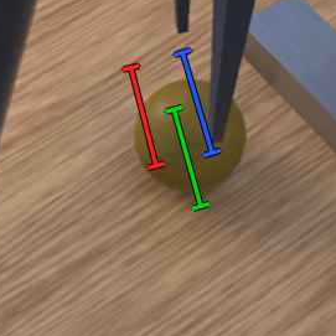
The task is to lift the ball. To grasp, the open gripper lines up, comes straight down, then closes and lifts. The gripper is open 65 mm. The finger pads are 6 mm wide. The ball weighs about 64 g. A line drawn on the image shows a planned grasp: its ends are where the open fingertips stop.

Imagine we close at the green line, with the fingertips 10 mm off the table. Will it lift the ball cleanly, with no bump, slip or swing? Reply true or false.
true
